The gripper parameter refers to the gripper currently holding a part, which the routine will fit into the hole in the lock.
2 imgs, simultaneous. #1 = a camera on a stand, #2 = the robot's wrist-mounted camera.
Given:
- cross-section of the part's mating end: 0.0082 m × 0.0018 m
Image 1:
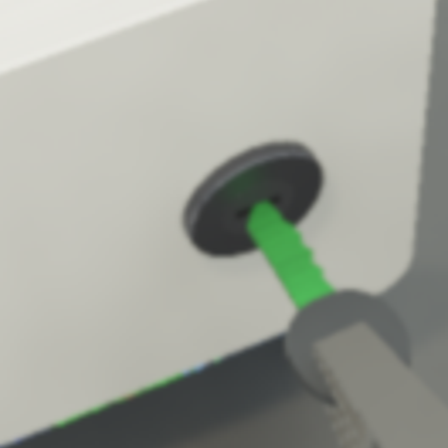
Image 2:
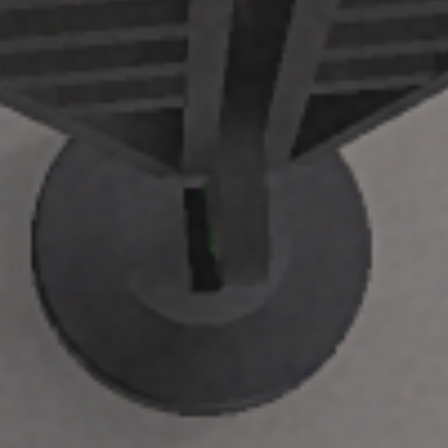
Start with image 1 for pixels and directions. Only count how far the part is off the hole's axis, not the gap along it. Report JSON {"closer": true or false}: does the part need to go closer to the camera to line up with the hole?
{"closer": false}
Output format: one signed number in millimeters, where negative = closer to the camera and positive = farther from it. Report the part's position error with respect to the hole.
-1
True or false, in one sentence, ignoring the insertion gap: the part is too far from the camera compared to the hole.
False, it is not too far from the camera.
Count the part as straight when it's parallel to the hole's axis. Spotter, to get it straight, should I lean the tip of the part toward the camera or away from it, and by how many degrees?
Away from the camera, 5°
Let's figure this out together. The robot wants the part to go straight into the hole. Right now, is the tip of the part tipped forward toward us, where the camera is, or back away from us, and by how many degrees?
Forward toward us, 5 degrees.
